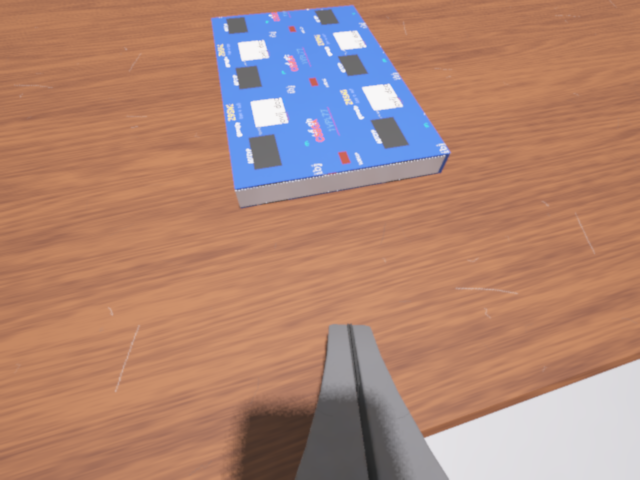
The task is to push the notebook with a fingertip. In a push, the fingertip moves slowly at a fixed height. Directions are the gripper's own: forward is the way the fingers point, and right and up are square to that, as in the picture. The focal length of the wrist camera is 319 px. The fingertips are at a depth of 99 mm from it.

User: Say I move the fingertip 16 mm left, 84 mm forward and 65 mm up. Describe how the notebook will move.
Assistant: It slides along with almost no turn.

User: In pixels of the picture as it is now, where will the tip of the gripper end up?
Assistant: (311, 113)

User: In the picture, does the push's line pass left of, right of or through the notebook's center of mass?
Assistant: Through it
